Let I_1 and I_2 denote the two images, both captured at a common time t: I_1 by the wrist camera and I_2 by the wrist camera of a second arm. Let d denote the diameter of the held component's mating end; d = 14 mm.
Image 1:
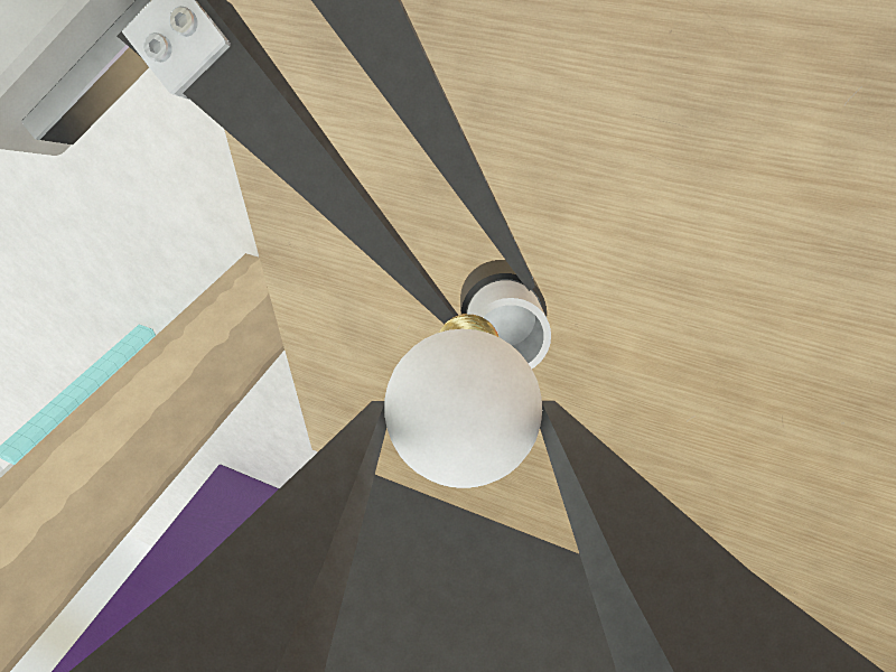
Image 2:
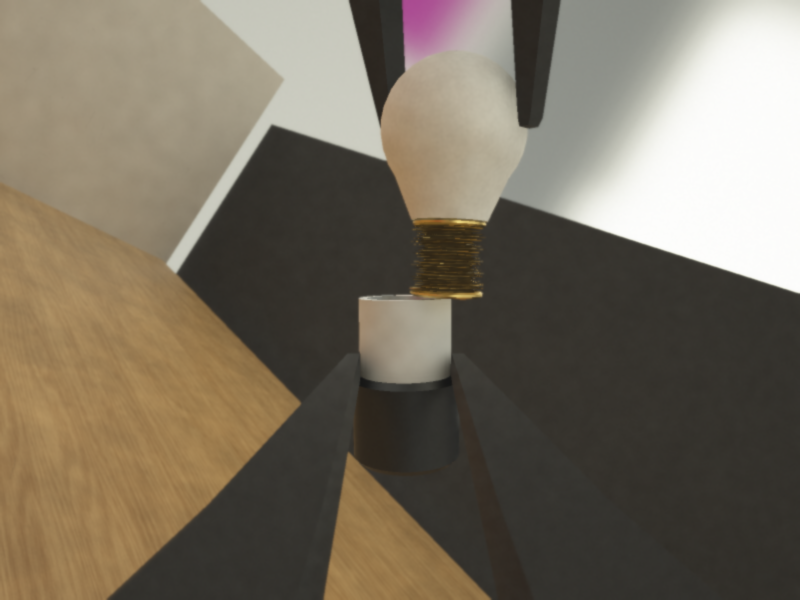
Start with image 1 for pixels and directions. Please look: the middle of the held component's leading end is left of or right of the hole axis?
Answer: Left

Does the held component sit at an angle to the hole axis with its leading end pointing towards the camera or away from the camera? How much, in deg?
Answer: 0°

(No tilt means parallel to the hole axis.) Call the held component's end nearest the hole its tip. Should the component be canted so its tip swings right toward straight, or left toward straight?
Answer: Left
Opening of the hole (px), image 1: [509, 337]
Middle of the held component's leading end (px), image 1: [468, 342]
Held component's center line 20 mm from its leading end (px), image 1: [465, 381]
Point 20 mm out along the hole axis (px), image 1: [519, 374]
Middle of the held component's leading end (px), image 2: [445, 296]
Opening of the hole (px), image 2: [404, 297]
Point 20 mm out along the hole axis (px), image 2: [403, 194]
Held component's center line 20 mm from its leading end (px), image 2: [450, 187]
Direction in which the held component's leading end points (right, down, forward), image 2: [-0.04, 1.00, 0.09]
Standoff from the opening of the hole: 0.5 mm
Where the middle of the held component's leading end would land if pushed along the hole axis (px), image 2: [445, 298]
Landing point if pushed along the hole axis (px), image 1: [468, 341]

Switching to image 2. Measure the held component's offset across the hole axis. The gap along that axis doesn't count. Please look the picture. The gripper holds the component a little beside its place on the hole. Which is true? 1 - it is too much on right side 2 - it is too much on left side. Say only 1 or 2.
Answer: 1

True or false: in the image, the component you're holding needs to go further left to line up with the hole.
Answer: True
